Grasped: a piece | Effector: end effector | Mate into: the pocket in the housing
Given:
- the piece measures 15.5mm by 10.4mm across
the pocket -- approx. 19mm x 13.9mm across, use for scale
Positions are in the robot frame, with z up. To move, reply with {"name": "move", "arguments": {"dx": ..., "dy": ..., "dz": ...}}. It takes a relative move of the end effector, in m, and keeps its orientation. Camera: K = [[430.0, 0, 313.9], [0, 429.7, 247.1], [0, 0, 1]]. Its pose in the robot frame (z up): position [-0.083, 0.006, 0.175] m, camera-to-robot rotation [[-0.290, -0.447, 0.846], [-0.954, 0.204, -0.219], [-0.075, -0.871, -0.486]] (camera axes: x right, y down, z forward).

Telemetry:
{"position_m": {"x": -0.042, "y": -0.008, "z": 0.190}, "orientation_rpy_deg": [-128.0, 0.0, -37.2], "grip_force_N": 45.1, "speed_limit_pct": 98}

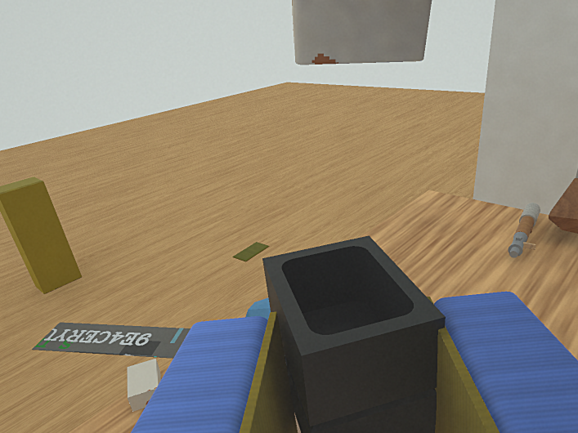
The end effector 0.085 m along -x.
{"name": "move", "arguments": {"dx": -0.085, "dy": 0.000, "dz": 0.000}}
